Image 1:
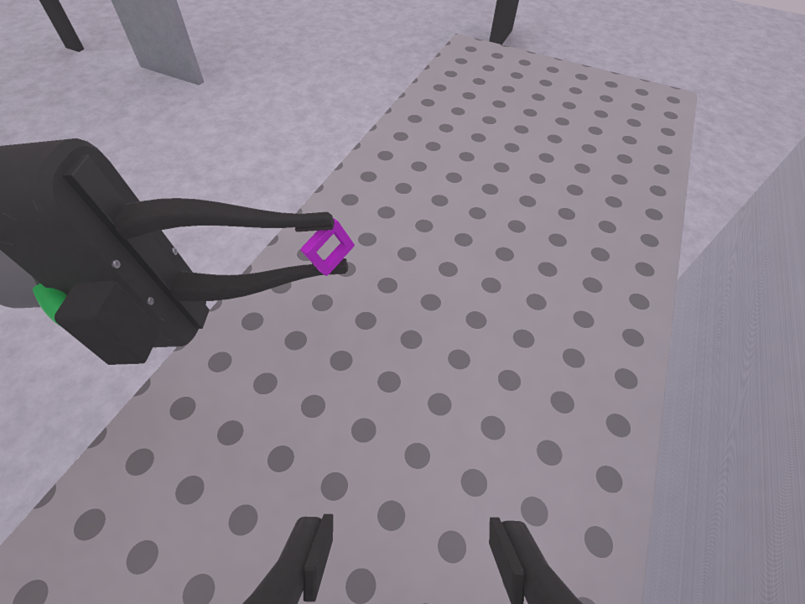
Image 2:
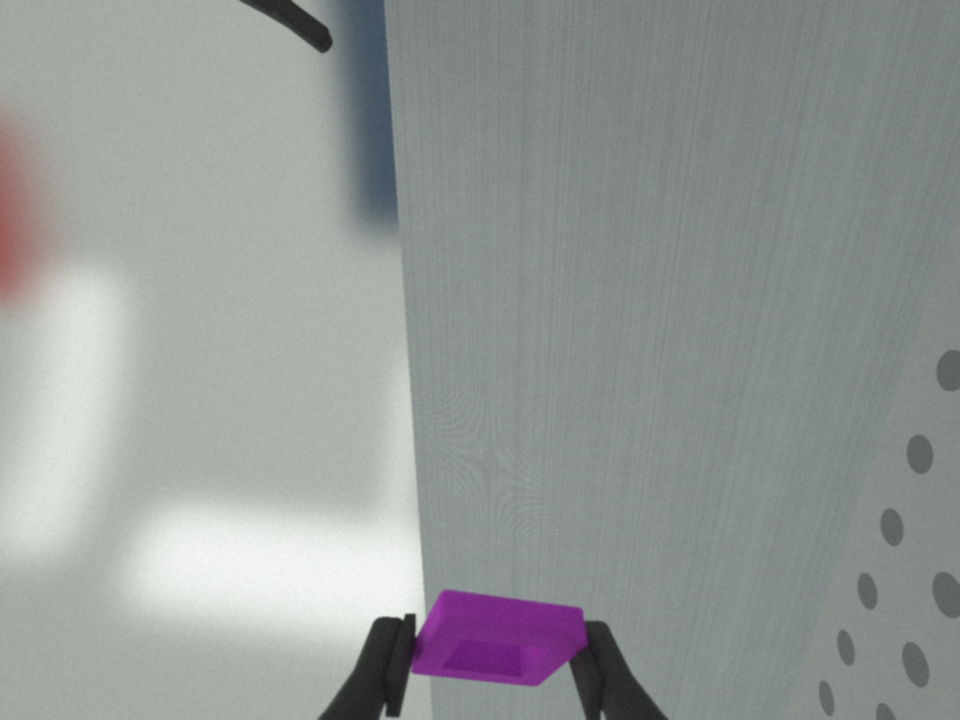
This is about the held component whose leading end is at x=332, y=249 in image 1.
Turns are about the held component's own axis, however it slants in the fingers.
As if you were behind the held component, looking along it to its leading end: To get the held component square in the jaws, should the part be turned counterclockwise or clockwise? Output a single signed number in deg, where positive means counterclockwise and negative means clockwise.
14.7

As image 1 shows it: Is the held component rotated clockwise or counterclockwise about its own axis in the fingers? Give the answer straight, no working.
counterclockwise

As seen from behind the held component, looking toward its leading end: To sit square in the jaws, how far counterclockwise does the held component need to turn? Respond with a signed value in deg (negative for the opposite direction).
14.7
